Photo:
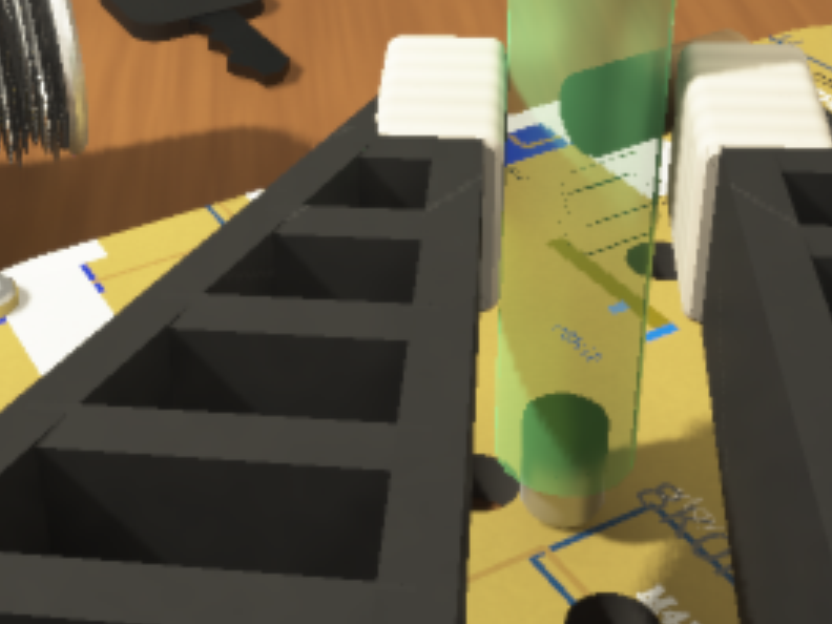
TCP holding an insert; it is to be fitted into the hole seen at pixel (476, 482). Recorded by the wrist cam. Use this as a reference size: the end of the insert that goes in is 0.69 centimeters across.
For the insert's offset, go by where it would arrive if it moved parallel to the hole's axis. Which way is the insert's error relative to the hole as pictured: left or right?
Right
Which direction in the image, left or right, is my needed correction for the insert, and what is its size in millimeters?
Left, 7.0 mm
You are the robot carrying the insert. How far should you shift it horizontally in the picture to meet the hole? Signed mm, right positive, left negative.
-7.0 mm
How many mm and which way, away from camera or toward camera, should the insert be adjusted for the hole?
2.1 mm away from the camera.
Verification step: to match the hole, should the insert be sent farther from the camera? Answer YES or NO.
YES
